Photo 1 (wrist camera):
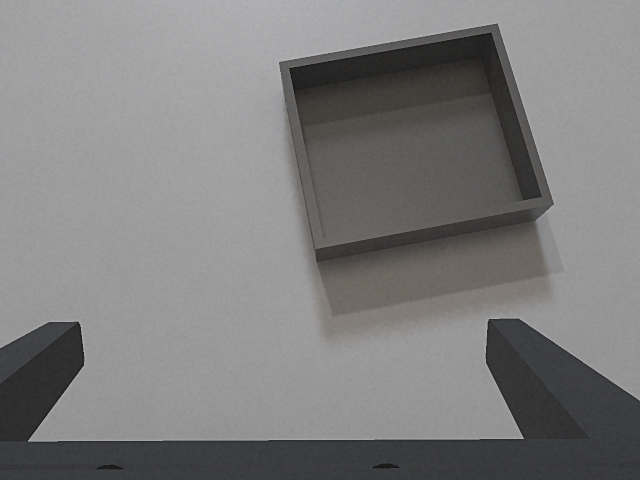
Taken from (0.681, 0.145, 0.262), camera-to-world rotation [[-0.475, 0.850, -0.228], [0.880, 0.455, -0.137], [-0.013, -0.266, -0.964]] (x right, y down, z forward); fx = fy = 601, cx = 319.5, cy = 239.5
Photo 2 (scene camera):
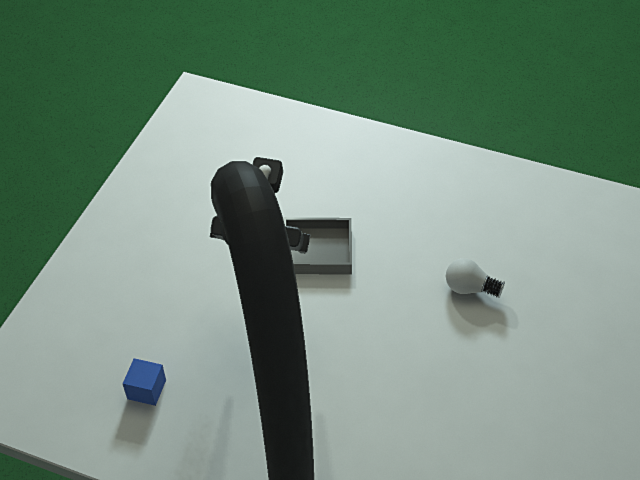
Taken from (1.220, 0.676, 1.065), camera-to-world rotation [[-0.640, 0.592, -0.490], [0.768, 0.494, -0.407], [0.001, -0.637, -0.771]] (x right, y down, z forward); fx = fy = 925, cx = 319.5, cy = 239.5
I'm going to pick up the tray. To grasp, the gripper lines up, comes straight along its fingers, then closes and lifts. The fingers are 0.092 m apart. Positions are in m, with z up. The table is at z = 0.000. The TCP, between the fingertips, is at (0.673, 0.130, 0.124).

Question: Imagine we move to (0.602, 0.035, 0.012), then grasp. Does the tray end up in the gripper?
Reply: No
